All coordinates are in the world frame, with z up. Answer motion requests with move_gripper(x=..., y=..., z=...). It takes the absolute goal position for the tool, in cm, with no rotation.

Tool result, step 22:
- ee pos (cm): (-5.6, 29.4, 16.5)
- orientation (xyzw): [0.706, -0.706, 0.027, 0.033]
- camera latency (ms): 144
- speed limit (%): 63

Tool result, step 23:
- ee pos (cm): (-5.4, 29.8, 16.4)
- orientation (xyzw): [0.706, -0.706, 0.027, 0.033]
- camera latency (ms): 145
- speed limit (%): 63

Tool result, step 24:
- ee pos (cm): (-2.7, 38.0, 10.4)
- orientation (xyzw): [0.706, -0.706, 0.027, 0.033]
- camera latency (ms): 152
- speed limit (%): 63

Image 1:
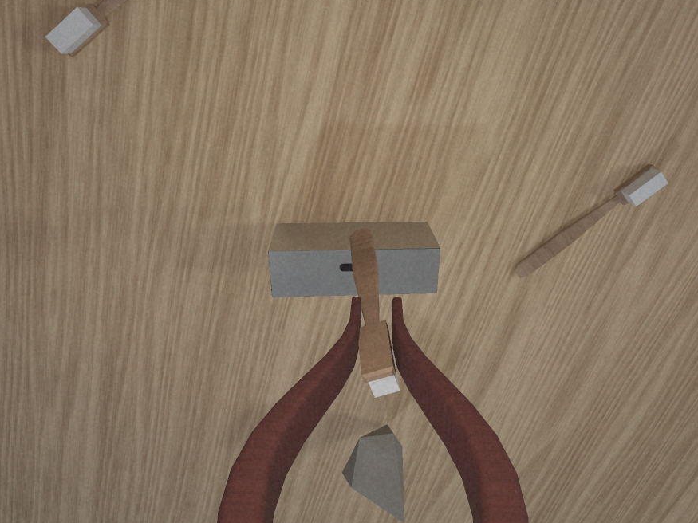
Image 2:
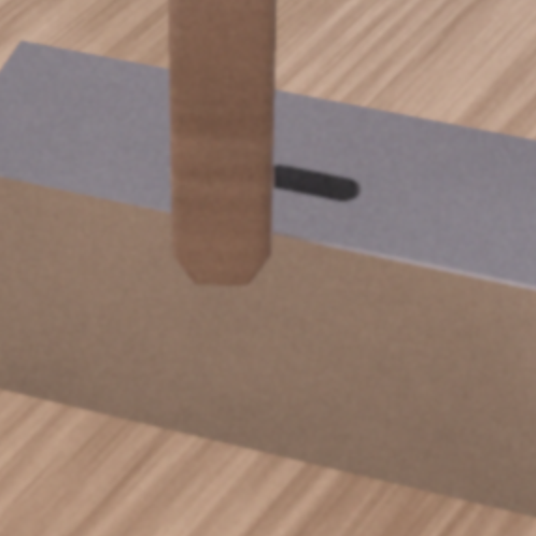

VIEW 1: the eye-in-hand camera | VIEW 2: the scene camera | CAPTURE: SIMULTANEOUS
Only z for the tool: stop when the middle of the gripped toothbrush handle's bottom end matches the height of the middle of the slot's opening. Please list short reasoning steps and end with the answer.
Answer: Now at (-2.7, 38.0, 10.4)
Move by (0.0, 0.0, -0.1)
x: -2.7 + 0.0 = -2.7
y: 38.0 + 0.0 = 38.0
z: 10.4 - 0.1 = 10.3
Final answer: move_gripper(x=-2.7, y=38.0, z=10.3)
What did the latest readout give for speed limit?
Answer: 63%
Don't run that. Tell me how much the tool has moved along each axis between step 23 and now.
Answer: (2.7, 8.2, -6.0)
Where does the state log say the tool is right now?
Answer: (-2.7, 38.0, 10.4)
